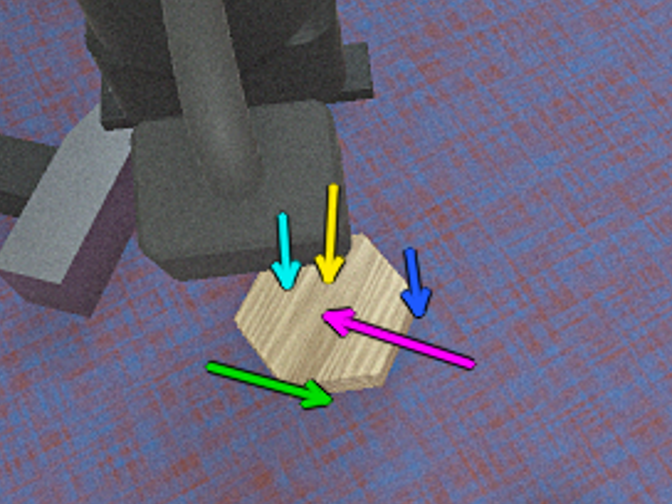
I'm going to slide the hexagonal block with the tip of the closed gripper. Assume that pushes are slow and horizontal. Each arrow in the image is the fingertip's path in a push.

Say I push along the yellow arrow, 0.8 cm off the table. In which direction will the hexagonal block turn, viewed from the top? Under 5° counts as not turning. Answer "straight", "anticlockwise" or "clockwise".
straight
